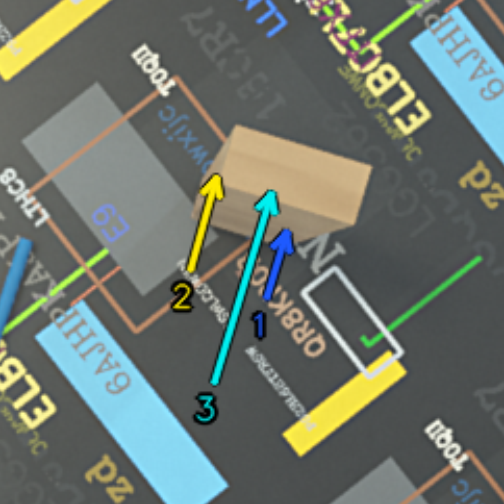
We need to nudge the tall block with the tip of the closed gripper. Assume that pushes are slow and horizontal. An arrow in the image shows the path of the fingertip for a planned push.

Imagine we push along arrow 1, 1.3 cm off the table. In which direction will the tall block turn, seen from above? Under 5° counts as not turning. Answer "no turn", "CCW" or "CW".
CCW
